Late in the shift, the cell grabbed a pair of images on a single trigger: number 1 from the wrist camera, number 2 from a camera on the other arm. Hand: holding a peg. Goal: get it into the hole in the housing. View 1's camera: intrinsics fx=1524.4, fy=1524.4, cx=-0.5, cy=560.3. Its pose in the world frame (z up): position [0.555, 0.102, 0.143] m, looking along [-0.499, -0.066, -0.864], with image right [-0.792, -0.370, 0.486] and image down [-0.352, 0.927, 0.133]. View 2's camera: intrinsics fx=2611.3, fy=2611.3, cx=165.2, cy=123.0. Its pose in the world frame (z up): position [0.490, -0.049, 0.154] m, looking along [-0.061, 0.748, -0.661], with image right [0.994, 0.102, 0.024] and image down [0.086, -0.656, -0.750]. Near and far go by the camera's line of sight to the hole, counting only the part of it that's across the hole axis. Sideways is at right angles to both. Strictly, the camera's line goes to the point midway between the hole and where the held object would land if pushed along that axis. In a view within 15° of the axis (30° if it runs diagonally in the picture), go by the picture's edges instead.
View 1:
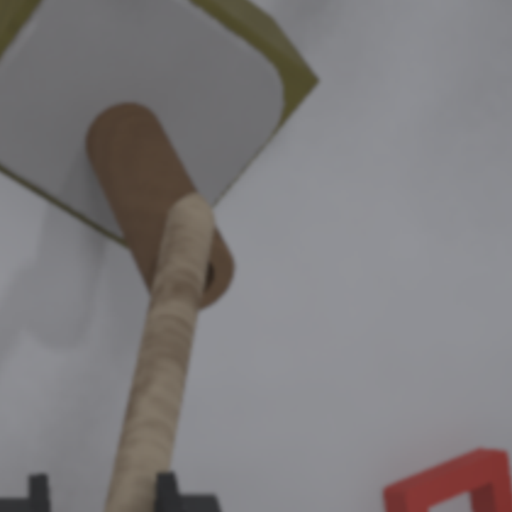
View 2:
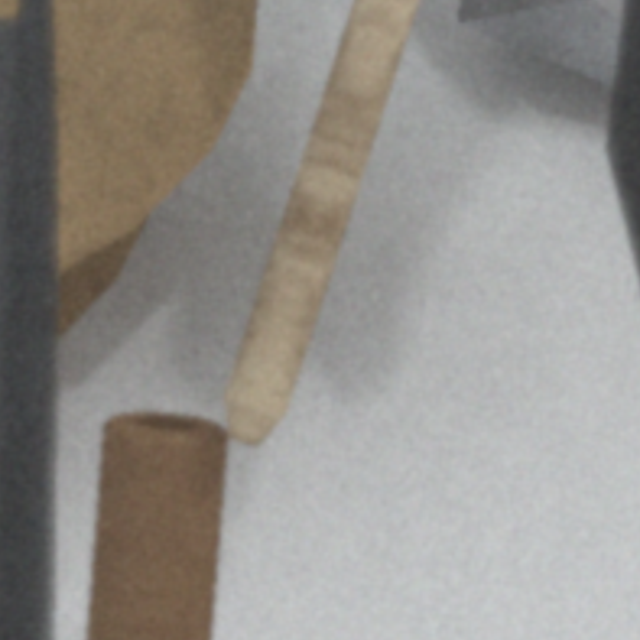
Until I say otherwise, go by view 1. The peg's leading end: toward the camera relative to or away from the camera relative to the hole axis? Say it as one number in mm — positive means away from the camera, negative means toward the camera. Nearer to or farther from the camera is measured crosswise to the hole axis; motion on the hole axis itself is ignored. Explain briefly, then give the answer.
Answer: View 1: tip at (194, 202), hole at (192, 277)
View 2: tip at (243, 441), hole at (166, 423)
Let g be the gap along the axis, d the offset away from view 1's camera, and s the offset to the right in view 1
s ≈ 3.2 mm
In view 1 it looks -5.6 mm out along the axis: 0.58 g + 0.81 d - 0.02 s = -5.6
In view 2 it looks -0.7 mm out along the axis: 0.98 g + 0.09 d - 0.17 s = -0.7
Solving: g = 0.5 mm, d = -7.2 mm
Final answer: -7.2
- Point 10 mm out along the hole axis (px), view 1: (222, 339)
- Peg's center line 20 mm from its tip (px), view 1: (164, 353)
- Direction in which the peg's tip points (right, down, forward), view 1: [0.20, -0.74, 0.65]
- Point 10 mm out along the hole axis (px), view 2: (179, 268)
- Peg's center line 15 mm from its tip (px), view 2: (316, 214)
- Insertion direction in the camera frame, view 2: [-0.08, 0.99, 0.08]
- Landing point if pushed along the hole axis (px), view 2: (242, 449)
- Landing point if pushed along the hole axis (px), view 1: (193, 200)
